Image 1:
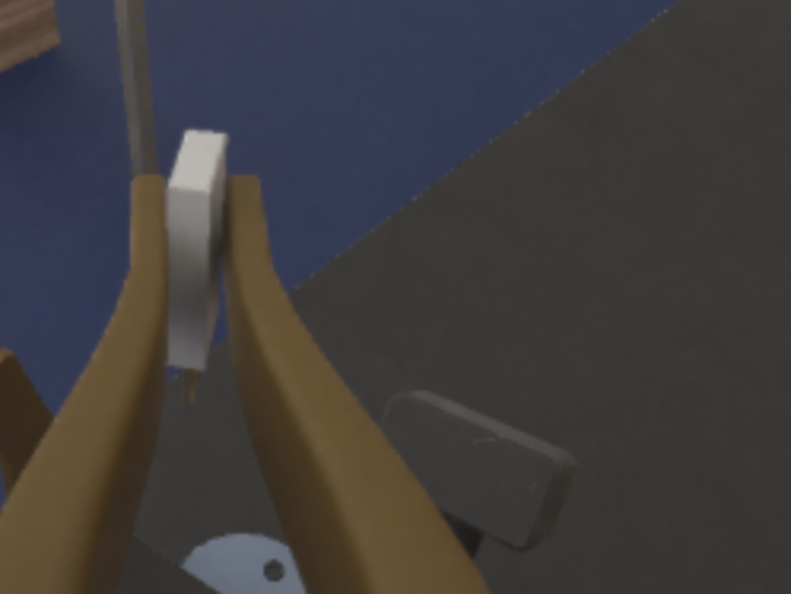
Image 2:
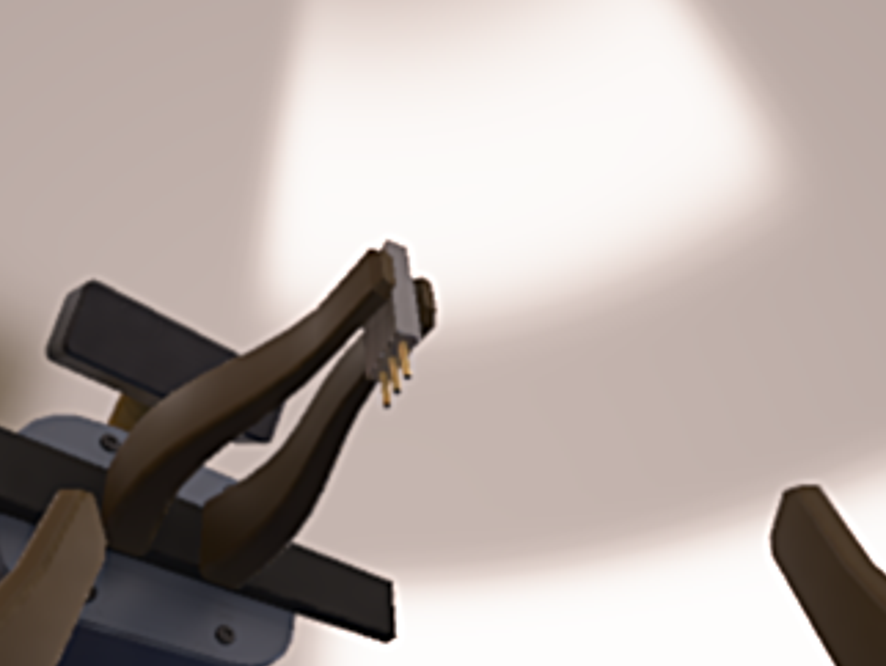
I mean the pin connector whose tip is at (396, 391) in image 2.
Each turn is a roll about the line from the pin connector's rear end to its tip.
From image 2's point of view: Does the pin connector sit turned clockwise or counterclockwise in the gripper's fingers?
counterclockwise

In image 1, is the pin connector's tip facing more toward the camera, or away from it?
away

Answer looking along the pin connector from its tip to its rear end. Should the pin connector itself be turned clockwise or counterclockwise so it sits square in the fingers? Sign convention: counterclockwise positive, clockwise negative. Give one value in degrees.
-11.9

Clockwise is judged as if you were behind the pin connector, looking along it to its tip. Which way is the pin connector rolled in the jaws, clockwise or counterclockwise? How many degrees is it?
clockwise, 11.9°
